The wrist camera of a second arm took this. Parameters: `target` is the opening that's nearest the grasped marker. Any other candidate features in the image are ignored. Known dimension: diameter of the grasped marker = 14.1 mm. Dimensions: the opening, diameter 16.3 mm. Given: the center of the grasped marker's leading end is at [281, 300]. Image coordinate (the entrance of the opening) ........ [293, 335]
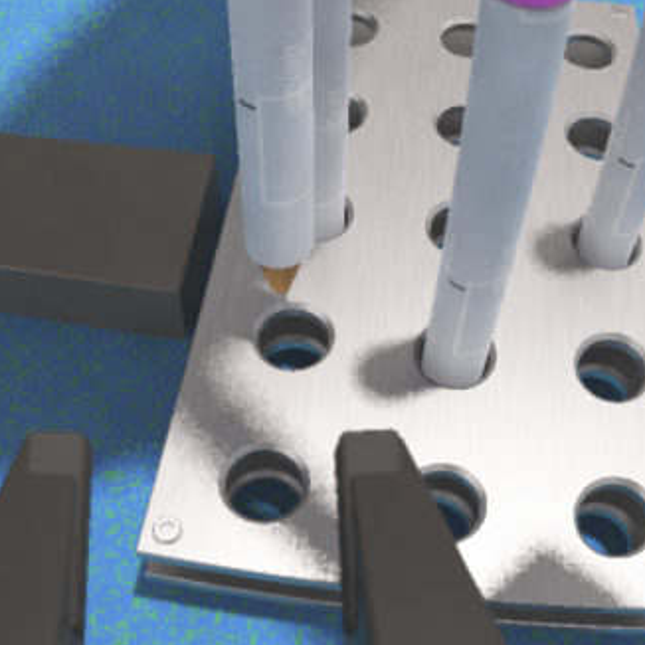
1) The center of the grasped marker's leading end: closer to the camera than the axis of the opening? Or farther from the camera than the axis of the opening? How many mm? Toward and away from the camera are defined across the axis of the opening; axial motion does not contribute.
4 mm farther
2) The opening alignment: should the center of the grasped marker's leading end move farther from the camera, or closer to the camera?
closer
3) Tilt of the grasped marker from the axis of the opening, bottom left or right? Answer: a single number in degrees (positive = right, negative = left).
0.1
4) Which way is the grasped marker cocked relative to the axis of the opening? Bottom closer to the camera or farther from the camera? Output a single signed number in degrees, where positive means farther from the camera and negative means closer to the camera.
-4.9
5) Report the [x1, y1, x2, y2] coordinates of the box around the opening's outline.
[256, 305, 329, 366]
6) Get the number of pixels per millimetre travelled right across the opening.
4.5
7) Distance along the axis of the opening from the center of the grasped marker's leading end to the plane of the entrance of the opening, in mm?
8 mm
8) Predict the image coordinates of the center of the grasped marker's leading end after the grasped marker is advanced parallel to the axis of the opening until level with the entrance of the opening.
[281, 320]
